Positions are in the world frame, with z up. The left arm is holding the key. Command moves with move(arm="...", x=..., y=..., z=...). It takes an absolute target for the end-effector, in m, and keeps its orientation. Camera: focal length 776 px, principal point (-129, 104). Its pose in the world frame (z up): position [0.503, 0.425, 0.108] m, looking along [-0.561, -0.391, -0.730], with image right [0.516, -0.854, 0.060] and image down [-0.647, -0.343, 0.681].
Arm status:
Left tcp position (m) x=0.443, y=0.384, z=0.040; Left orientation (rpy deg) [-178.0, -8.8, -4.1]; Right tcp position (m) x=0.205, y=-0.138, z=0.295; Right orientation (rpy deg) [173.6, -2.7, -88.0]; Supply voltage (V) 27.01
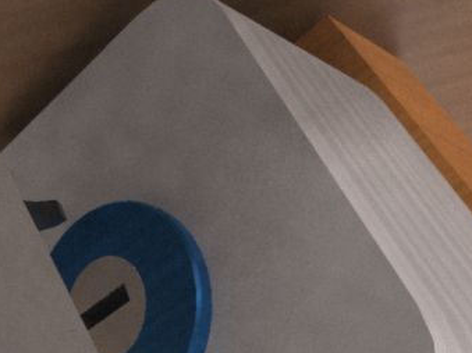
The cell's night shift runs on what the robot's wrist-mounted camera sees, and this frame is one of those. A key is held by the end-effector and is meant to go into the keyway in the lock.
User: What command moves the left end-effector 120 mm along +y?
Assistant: move(arm="left", x=0.443, y=0.504, z=0.040)
